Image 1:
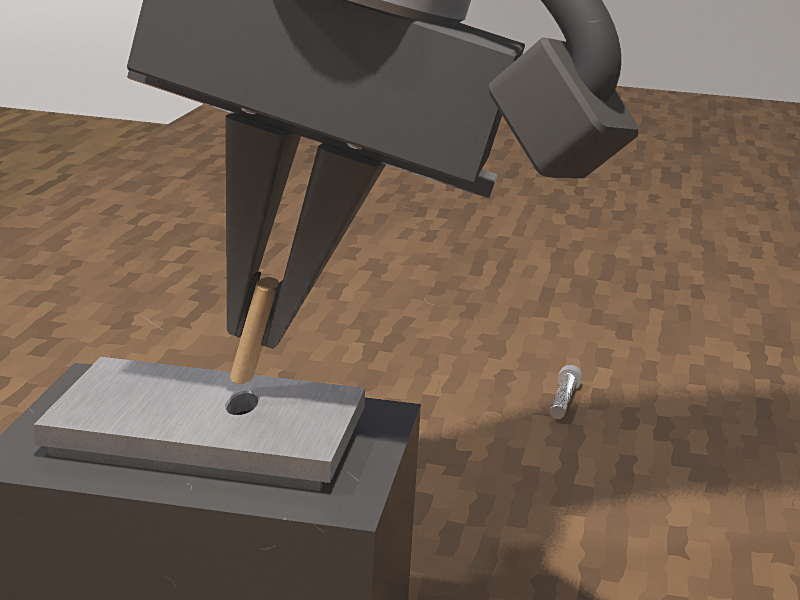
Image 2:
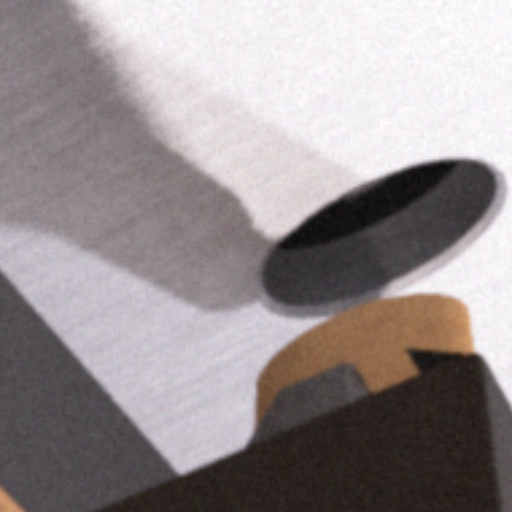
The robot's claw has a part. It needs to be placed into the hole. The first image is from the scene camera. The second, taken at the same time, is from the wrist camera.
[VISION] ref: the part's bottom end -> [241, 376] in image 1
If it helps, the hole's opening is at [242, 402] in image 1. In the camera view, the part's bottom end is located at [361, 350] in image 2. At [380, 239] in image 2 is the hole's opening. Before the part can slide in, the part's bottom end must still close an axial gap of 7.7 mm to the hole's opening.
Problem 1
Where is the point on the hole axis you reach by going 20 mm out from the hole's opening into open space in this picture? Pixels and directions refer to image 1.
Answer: [243, 347]
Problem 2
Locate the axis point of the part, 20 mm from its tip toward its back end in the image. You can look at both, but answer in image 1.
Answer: [257, 322]
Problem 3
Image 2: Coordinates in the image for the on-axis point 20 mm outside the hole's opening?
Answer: [450, 434]
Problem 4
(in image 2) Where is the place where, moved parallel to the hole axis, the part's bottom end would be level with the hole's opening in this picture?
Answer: [339, 279]
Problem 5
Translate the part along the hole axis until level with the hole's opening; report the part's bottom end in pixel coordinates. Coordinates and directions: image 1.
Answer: [241, 397]
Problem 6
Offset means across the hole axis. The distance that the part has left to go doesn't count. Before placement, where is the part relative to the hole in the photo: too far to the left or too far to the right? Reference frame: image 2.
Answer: It's too far to the left.
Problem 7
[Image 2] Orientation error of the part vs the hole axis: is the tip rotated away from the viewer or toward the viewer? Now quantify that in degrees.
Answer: 12 degrees away
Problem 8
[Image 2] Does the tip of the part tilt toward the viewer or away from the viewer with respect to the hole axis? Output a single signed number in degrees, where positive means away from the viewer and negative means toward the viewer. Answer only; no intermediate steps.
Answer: +12
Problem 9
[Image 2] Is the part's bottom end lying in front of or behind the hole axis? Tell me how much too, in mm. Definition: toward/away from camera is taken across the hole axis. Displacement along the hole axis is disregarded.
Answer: 2.3 mm behind
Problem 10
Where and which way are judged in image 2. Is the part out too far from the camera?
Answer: Yes
